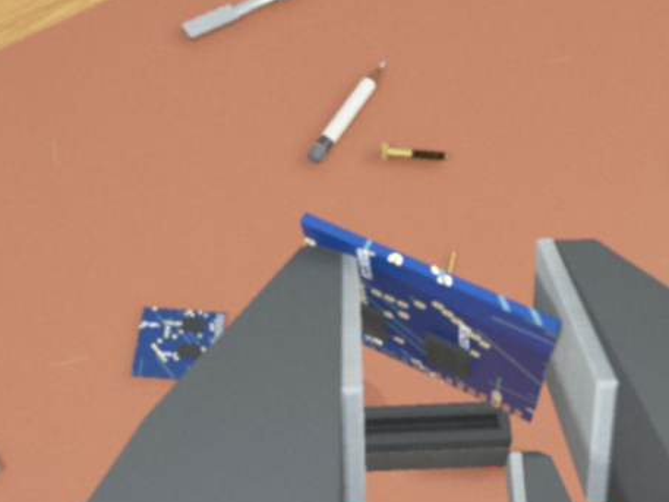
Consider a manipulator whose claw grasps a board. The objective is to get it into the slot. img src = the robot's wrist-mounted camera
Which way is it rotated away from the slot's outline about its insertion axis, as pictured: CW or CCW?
CW
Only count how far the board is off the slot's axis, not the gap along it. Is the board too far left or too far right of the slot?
right
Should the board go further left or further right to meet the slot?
left
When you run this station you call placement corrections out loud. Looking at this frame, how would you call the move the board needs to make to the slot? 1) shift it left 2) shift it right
1
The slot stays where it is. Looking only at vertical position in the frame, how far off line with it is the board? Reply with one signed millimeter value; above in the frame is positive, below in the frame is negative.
+1.9 mm
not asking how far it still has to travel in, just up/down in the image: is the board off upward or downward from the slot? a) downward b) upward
b
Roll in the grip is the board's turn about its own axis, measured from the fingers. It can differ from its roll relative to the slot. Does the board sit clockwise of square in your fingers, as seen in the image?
Yes
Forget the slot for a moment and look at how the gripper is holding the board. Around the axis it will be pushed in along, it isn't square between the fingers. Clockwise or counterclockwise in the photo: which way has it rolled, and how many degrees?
clockwise, 28 degrees
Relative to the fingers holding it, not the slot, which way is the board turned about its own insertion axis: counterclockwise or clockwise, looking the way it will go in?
Clockwise
